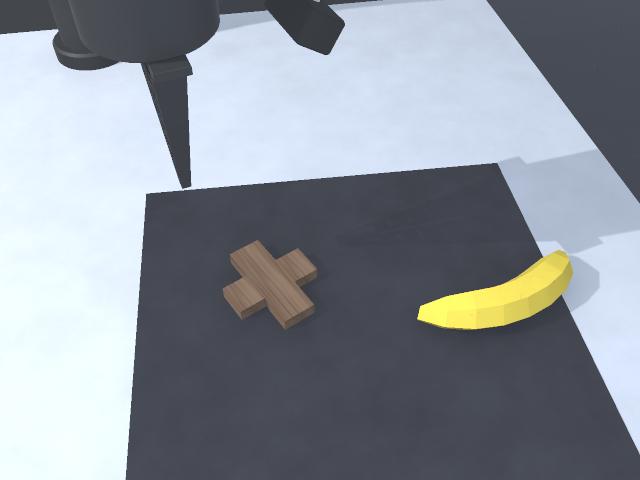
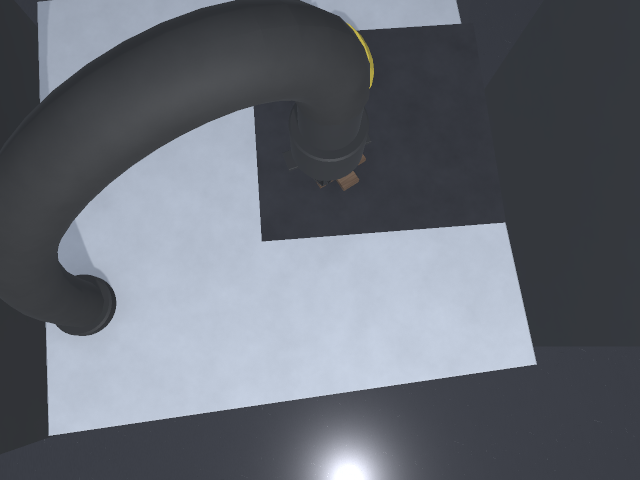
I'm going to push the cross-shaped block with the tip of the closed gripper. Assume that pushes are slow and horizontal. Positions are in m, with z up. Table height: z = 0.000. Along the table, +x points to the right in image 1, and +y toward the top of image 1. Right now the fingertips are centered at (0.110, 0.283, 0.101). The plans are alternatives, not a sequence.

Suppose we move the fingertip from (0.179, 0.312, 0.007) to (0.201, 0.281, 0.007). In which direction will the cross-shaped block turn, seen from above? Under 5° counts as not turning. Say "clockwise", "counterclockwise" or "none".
clockwise

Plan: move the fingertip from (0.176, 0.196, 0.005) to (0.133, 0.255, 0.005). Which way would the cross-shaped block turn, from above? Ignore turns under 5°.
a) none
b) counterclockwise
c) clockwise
c

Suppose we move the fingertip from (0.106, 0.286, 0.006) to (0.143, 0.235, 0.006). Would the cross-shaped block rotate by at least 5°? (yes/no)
yes
